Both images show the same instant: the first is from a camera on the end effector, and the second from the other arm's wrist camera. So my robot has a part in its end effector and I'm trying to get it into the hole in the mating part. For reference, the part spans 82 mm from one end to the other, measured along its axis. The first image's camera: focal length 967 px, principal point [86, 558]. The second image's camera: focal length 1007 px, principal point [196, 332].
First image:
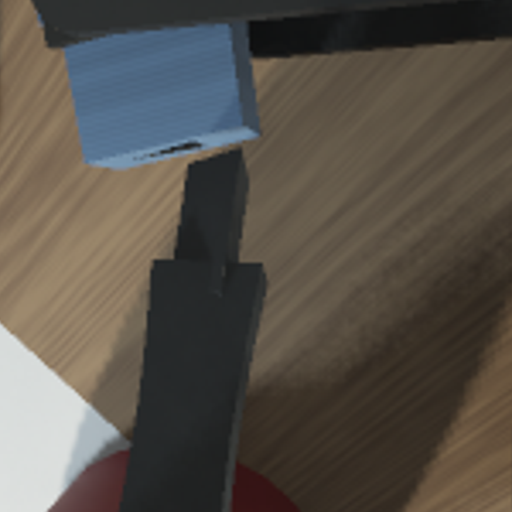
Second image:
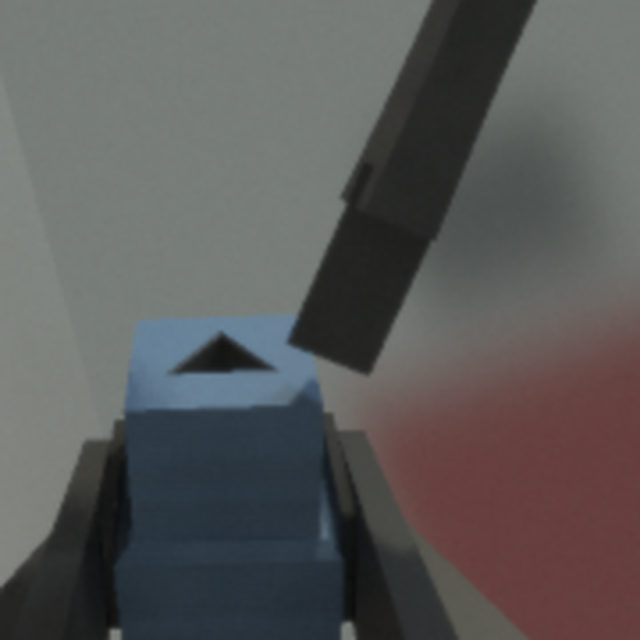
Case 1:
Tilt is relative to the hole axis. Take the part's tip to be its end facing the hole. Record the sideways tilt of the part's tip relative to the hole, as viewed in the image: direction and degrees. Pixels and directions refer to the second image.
Left, 24°
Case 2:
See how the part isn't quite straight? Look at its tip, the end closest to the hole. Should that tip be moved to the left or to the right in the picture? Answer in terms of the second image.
Right
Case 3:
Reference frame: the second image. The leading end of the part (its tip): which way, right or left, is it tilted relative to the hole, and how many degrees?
Left, 24°
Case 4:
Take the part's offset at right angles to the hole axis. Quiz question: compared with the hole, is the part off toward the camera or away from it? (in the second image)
Toward it
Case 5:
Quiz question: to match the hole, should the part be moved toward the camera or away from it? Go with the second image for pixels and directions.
Away from it
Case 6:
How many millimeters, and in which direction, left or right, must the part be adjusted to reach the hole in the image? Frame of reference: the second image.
7.6 mm, left
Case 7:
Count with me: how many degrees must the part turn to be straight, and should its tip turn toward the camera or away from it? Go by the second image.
15 degrees, away from the camera.
